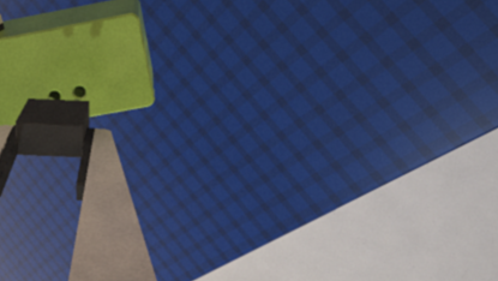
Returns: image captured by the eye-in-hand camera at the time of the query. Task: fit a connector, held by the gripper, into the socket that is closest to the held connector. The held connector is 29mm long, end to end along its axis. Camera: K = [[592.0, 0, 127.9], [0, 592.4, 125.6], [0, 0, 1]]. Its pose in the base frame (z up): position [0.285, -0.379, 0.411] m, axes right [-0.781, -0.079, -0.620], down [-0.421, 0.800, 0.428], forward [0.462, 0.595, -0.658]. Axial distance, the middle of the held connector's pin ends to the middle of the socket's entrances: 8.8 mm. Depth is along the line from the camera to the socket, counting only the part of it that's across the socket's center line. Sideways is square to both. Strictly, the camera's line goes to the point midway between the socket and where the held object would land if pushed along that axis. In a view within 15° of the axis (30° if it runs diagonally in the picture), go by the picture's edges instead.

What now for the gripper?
Twist the connector 13° counterclockwise, as seen from its tail end. Then push it straight in.

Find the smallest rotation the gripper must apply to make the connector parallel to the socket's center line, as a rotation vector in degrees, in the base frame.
[0, 0, 0]

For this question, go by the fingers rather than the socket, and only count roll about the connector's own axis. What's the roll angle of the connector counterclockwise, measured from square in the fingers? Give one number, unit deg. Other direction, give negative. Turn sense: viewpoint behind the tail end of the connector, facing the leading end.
0

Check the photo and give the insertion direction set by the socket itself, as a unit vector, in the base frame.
[0.57, 0.26, -0.78]

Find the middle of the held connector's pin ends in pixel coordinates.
(63, 102)

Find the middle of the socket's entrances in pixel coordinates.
(67, 94)

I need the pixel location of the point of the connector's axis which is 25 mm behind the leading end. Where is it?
(51, 134)

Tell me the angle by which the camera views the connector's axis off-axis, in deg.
20°

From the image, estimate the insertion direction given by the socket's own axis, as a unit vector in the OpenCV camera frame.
[0.02, -0.36, 0.93]

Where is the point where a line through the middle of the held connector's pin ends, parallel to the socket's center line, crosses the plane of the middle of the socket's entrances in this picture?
(67, 93)
